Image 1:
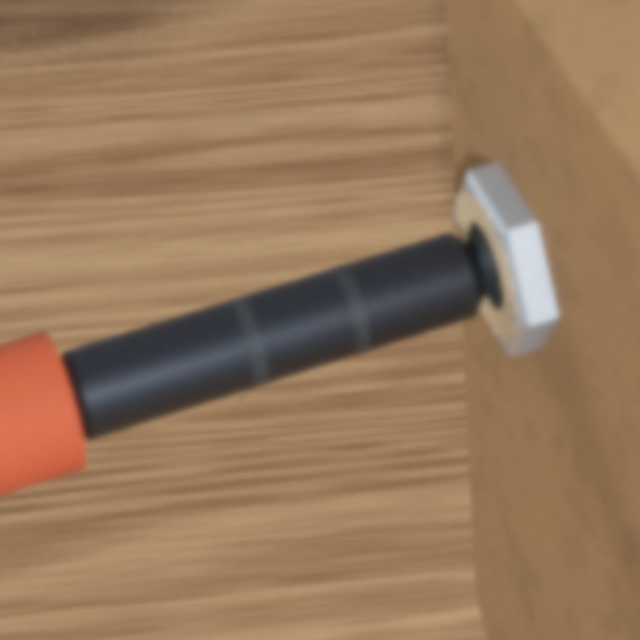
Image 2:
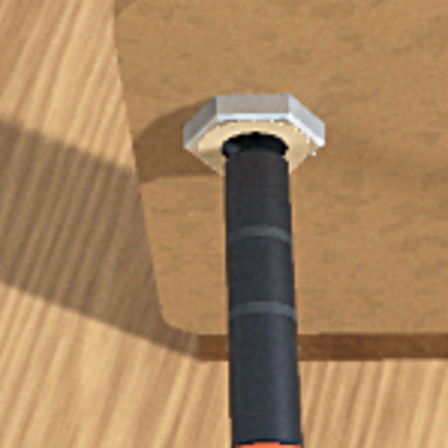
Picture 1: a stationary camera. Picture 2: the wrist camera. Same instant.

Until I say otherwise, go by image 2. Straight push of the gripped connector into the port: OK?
Yes. It's lined up and straight, so slide it straight in.
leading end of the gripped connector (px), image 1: (473, 271)
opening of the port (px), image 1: (485, 265)
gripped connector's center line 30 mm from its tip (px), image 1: (63, 399)
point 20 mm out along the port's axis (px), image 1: (218, 349)
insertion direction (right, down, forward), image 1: [0.91, -0.25, 0.33]
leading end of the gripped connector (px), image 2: (255, 157)
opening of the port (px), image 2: (254, 148)
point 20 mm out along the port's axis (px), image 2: (261, 340)
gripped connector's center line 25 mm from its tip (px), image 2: (265, 405)
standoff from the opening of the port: 1.0 mm
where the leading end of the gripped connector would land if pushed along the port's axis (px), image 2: (255, 148)
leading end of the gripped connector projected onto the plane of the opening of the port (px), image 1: (486, 266)
